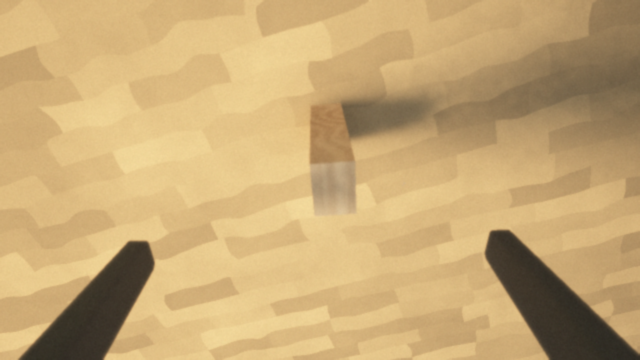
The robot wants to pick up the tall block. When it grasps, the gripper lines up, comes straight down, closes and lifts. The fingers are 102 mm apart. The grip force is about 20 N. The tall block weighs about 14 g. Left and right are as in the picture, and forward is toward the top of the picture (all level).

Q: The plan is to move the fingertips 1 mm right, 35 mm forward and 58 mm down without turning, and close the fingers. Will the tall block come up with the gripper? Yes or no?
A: No

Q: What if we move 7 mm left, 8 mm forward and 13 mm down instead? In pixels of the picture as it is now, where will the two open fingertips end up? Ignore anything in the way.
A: (140, 209) and (452, 199)

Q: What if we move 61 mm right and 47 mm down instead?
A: (341, 178) and (580, 171)
